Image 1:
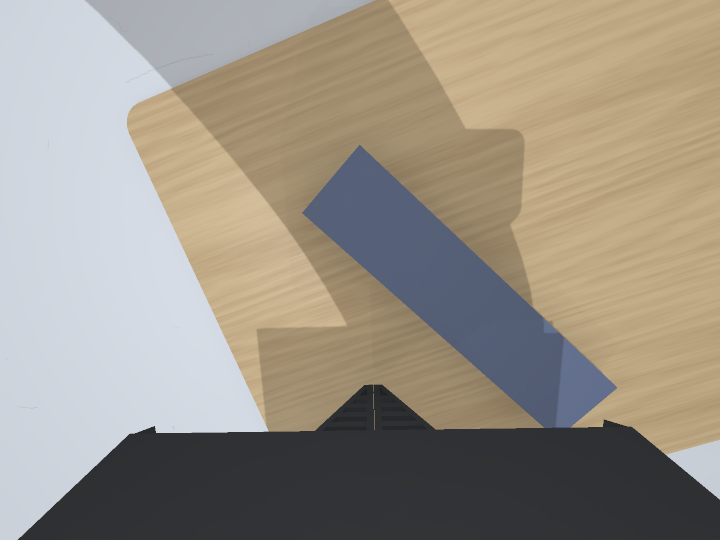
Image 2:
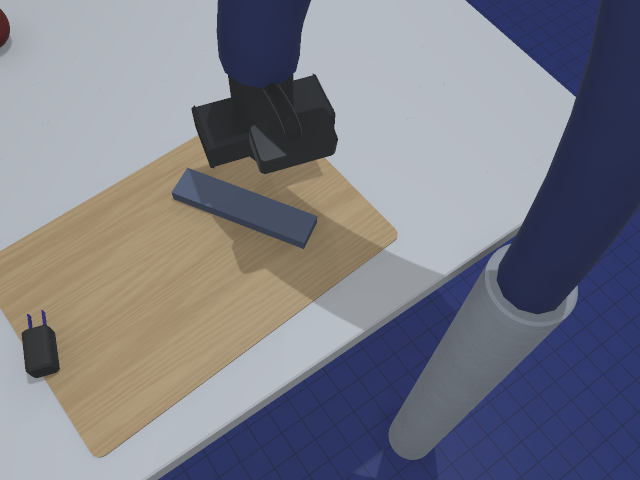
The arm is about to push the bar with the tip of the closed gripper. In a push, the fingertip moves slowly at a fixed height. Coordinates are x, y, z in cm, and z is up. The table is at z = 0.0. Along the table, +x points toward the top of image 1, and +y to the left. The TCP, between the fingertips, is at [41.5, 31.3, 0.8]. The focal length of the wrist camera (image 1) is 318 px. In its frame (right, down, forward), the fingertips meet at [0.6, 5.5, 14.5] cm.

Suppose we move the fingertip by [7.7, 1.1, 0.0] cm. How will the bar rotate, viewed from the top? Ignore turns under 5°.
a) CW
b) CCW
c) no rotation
a

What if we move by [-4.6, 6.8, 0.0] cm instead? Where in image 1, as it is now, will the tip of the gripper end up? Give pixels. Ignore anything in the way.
[233, 474]

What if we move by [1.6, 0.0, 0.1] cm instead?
[373, 357]

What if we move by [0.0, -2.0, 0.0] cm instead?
[417, 390]
